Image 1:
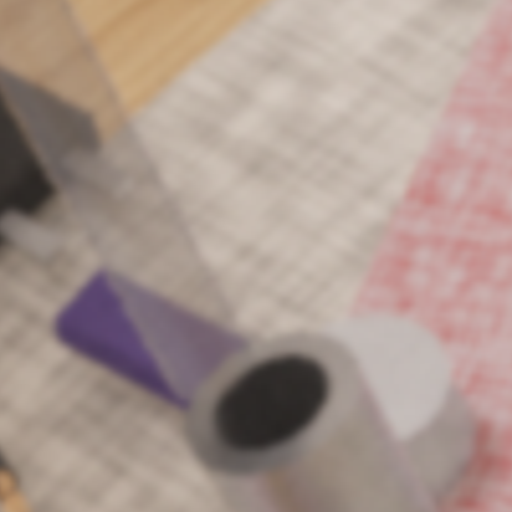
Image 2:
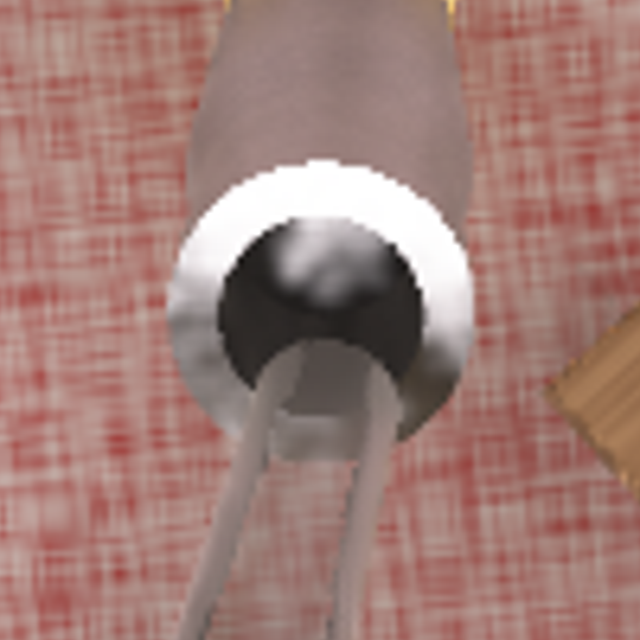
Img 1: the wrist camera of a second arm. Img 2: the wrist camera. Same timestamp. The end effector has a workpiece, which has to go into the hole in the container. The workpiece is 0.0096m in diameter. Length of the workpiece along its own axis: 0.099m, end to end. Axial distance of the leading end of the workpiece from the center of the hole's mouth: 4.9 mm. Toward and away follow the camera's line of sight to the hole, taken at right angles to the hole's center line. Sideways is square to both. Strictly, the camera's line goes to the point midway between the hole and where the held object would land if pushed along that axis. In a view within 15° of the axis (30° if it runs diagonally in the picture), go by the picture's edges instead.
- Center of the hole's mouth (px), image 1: (271, 401)
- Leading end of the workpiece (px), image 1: (213, 368)
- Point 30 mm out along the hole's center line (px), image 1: (155, 198)
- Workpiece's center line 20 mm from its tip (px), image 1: (133, 224)
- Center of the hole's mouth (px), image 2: (320, 316)
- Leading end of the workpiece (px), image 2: (325, 410)
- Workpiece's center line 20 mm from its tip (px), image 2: (297, 514)
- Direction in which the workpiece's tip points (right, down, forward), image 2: [0.14, -0.33, 0.93]
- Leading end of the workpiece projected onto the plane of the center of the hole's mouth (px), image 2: (326, 392)
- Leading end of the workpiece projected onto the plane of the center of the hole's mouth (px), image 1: (231, 398)

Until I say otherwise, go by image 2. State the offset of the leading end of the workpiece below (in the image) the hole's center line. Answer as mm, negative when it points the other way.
+5.1

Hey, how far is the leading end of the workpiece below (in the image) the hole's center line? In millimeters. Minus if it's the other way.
+5.1

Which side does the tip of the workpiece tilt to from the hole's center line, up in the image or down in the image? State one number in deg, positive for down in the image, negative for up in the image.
-3

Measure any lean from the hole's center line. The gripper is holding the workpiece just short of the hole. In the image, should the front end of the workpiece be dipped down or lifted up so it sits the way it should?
down

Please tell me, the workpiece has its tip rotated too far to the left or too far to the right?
Too far to the right.

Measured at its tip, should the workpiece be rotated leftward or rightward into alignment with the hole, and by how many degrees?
Leftward, 4°

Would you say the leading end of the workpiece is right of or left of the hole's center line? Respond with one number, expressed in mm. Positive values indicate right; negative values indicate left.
+0.4

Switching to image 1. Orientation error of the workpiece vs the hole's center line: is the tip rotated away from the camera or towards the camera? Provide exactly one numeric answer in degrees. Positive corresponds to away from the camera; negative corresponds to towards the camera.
-5

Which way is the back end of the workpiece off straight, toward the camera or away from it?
Away from the camera, by 5°.

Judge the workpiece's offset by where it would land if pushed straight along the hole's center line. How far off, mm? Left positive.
3.4 mm

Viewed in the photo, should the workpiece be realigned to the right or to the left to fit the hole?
Right
